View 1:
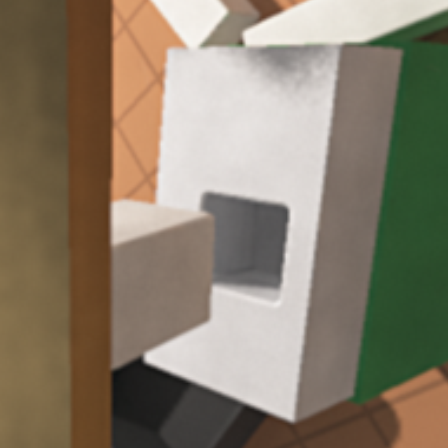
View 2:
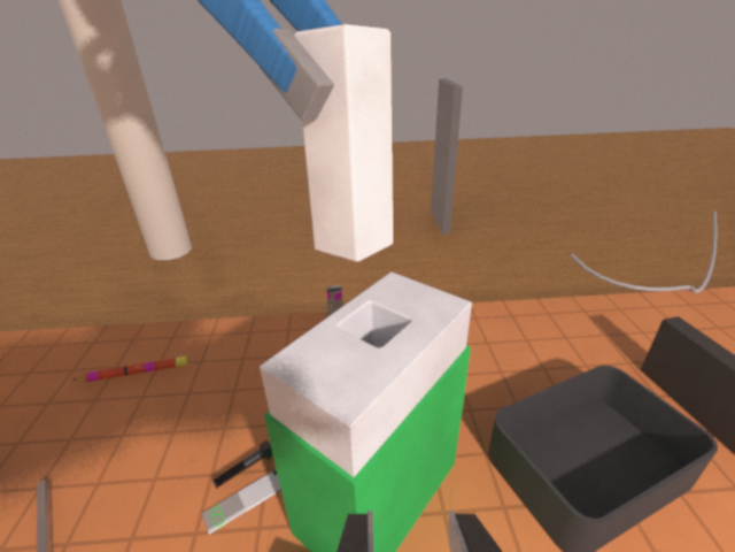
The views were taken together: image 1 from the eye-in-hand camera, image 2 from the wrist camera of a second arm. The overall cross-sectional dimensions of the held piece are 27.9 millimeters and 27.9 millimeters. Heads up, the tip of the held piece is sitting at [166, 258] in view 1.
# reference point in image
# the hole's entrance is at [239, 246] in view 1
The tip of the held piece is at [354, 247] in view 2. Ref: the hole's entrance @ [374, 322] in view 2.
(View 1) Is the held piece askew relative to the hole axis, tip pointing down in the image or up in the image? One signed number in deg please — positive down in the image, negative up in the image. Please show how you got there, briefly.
Tip at [166, 258]
10 mm back along its center line: [142, 267]
If it were straight, that would be at [140, 263]
The difference has a component of 4.2 px down in the image
At about 4.04 px/mm, that's 4.2 / 4.04 = 1.0 mm
Its tail end leans asin(1.0 / 10) = 6° that way, so its tip points up in the image
Answer: -6
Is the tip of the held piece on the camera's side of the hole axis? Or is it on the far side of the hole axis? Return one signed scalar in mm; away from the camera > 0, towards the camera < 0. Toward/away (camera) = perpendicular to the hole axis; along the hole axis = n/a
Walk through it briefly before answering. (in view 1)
View 1: tip at [166, 258], hole at [239, 246]
View 2: tip at [354, 247], hole at [374, 322]
Let g be the gap along the axis, d the offset away from view 1's camera, and s the offset downward in view 1
s ≈ -0.6 mm
In view 1 it looks 17.8 mm out along the axis: 0.57 g + 0.82 d = 17.8
In view 2 it looks 36.3 mm out along the axis: 0.79 g - 0.19 d + 0.59 s = 36.3
Solving: g = 44.2 mm, d = -9.0 mm
Answer: -9.0
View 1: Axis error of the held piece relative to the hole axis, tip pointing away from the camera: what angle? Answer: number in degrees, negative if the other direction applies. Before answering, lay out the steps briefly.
Tip at [166, 258]
10 mm back along its center line: [142, 267]
If it were straight, that would be at [140, 263]
The difference has a component of 1.4 px towards the camera
At about 3.06 px/mm, that's 1.4 / 3.06 = 0.5 mm
Its tail end leans asin(0.5 / 10) = 3° that way, so its tip points away from the camera
Answer: 3
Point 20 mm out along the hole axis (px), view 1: [197, 254]
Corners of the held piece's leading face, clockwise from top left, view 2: [317, 250], [351, 235], [390, 244], [357, 262]
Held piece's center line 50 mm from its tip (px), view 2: [348, 140]
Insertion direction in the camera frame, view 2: [0.03, 0.85, 0.53]
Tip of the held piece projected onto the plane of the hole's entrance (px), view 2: [357, 320]
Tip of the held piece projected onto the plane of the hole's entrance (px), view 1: [266, 239]
